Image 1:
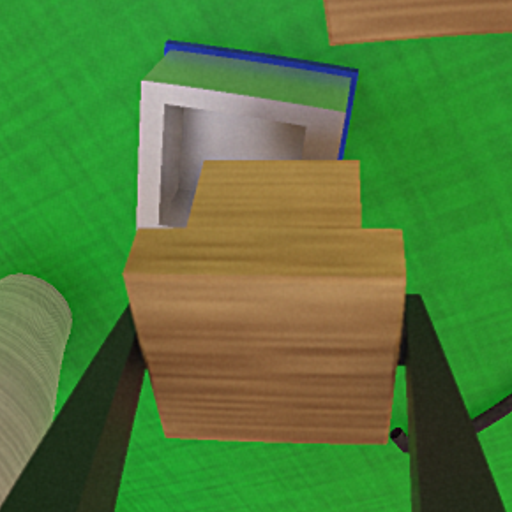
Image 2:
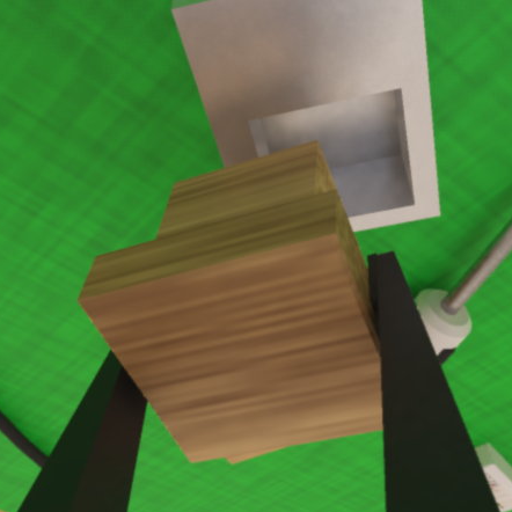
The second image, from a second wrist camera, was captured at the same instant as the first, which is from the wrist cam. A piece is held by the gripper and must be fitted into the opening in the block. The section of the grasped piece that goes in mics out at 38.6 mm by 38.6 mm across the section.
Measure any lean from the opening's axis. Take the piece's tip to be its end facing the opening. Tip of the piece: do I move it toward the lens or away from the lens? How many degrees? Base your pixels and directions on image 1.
Away from the lens, 6.5°

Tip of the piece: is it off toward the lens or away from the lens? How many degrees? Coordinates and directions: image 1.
Toward the lens, 6.5°

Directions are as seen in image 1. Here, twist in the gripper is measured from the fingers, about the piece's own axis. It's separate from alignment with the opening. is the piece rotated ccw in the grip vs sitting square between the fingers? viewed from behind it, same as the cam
no

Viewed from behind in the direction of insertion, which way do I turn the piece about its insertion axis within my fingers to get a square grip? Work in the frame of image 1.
Anticlockwise

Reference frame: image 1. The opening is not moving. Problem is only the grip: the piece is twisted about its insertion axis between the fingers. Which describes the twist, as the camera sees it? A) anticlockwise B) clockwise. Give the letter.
B

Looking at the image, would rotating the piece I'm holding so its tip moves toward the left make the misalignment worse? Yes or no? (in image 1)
Yes

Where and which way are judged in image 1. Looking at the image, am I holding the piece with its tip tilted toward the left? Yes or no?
Yes

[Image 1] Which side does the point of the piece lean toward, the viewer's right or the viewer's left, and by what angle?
The viewer's left, 6.4°

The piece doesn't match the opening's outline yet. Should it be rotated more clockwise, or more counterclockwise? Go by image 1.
It should be rotated more clockwise.

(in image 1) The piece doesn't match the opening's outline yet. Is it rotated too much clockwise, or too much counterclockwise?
It's rotated too much counterclockwise.

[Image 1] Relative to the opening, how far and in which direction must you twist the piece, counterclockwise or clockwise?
Twist it 8.7° clockwise.

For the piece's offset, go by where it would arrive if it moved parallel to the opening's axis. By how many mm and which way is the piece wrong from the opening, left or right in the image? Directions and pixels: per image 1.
18.4 mm right

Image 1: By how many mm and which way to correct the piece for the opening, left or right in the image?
18.4 mm left
